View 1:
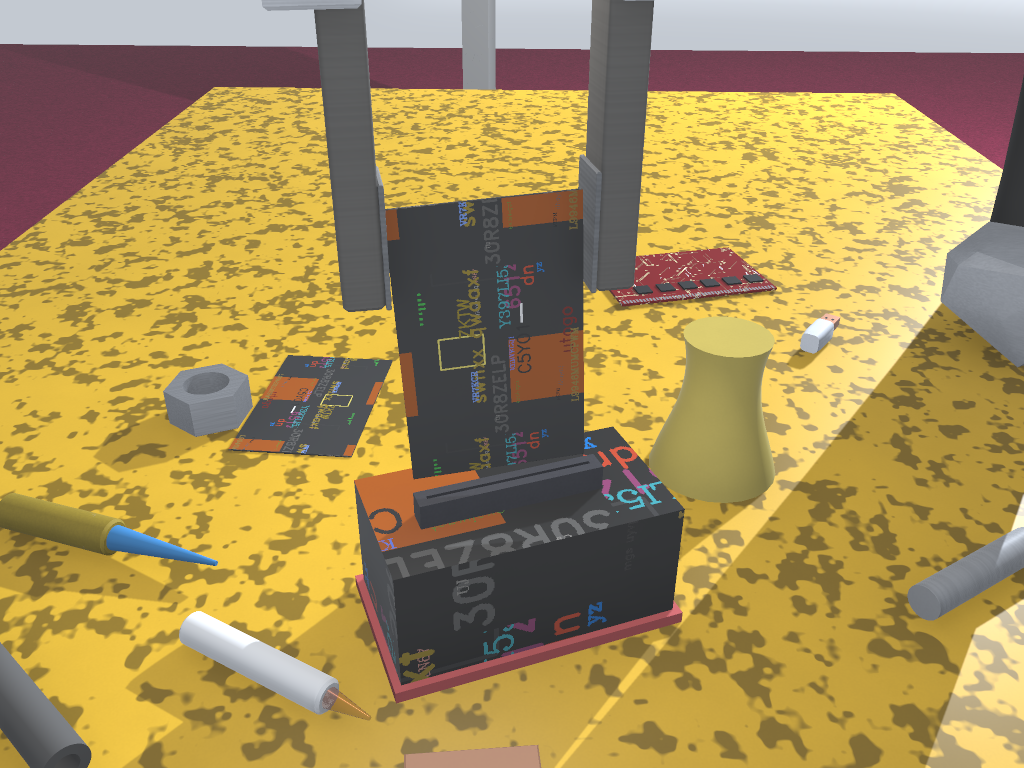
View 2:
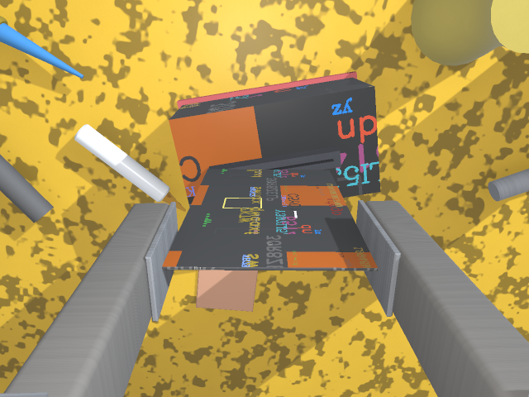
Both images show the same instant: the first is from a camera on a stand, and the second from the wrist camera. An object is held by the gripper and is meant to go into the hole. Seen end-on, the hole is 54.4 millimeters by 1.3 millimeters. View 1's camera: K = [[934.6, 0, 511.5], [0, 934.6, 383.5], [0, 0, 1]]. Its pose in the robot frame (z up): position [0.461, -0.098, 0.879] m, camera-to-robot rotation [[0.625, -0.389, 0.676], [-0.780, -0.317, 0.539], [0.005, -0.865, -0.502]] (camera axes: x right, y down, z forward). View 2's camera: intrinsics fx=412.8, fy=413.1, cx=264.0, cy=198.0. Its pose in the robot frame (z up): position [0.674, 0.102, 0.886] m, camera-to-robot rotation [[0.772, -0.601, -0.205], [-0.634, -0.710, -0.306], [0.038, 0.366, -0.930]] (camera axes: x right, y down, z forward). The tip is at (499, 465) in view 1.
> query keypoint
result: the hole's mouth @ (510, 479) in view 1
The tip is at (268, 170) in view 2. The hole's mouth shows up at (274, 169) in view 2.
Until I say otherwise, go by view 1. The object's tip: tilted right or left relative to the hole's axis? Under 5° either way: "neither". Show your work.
Tip at (499, 465)
50 mm back along its center line: (491, 320)
If it were straight, that would be at (499, 321)
The difference has a component of 8.1 px left
At about 3.52 px/mm, that's 8.1 / 3.52 = 2.3 mm
Its rear end leans asin(2.3 / 50) = 3° that way, so its tip points right
=> neither
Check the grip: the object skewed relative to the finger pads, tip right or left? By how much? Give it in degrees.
2° right
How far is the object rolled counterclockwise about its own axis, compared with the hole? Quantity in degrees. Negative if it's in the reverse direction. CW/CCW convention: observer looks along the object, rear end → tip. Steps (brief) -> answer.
Across its tip, its midline runs from (417, 478) to (579, 453)
Matched to the hole, that would run from (420, 485) to (575, 447)
So it's rolled about 9° clockwise
=> -9
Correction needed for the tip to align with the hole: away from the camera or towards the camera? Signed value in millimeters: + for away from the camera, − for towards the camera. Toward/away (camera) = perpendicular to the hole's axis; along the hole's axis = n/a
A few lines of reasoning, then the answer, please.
View 1: tip at (499, 465), hole at (510, 479)
View 2: tip at (268, 170), hole at (274, 169)
Let g be the gap along the axis, d the offset away from view 1's camera, and s the offset to the right in view 1
s ≈ -3.3 mm
In view 1 it looks 4.2 mm out along the axis: 0.81 g + 0.59 d = 4.2
In view 2 it looks -0.1 mm out along the axis: 0.31 g - 0.88 d + 0.37 s = -0.1
Solving: g = 4.9 mm, d = 0.4 mm
=> -0.4
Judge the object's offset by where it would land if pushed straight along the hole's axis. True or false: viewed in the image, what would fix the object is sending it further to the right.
True
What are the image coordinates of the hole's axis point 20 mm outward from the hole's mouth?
(510, 425)
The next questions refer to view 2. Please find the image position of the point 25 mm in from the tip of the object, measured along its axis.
(268, 188)
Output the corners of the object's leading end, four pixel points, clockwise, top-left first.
(210, 169), (326, 169), (325, 171), (210, 171)
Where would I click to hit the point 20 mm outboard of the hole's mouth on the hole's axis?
(277, 183)
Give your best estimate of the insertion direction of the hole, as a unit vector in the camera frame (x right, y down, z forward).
[-0.04, -0.37, 0.93]
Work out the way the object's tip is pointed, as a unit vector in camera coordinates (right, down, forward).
[0.01, -0.35, 0.94]
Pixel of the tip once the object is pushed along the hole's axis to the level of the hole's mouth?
(267, 167)
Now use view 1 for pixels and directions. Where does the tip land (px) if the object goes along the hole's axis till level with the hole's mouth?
(499, 478)
